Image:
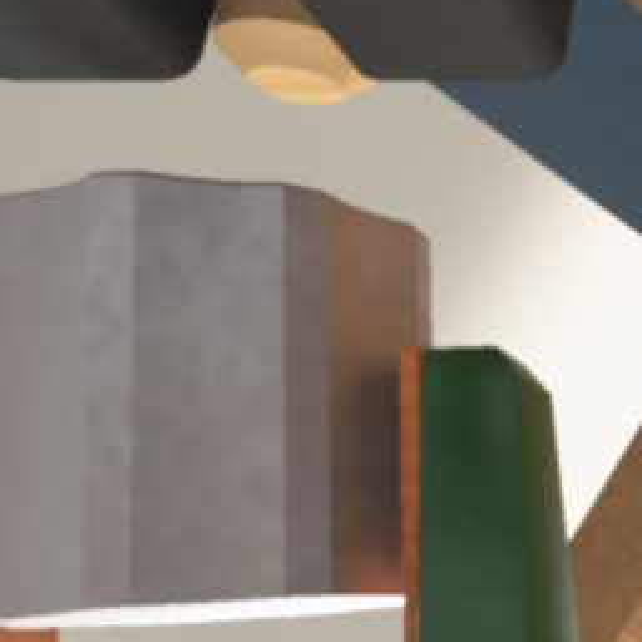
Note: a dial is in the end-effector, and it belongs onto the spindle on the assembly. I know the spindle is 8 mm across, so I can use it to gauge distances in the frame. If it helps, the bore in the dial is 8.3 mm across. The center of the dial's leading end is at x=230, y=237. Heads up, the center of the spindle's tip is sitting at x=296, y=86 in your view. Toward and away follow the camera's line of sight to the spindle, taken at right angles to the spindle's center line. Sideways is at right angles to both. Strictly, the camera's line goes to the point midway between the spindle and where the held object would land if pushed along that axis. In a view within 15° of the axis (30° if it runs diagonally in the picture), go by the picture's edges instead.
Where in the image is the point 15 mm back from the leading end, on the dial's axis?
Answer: x=230, y=521
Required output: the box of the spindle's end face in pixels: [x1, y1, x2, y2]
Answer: [247, 66, 344, 104]
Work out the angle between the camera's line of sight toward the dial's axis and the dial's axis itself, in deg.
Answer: 72°
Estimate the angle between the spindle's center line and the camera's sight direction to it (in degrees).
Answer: 68°
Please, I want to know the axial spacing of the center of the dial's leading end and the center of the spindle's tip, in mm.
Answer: 8.6 mm
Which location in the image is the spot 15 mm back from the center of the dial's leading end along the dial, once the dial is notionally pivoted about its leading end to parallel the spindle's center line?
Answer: x=201, y=521
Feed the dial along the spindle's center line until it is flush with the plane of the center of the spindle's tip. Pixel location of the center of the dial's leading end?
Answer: x=246, y=83
